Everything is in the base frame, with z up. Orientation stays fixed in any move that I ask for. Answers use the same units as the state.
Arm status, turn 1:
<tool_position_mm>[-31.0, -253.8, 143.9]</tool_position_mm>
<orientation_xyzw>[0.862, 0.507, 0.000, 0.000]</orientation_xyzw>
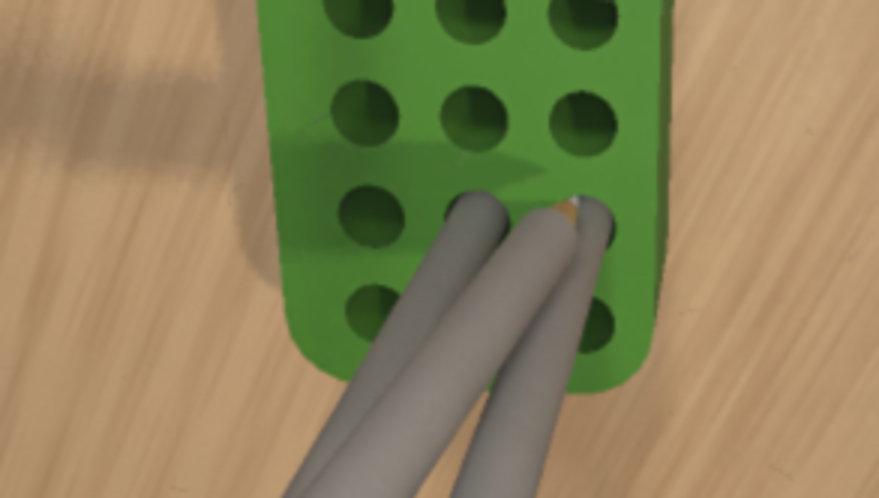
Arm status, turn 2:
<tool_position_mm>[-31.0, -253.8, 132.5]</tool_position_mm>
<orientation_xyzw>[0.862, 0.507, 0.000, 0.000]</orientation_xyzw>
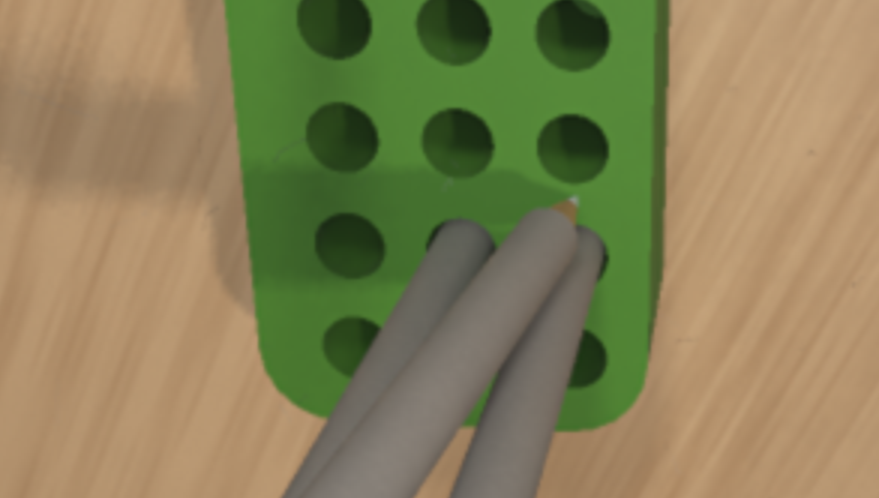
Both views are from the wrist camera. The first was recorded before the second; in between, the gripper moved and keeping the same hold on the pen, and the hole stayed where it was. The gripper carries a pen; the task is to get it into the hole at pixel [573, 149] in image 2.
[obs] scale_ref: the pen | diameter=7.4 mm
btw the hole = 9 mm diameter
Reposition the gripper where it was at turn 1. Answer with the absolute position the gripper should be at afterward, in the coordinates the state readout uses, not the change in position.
[-31.0, -253.8, 143.9]
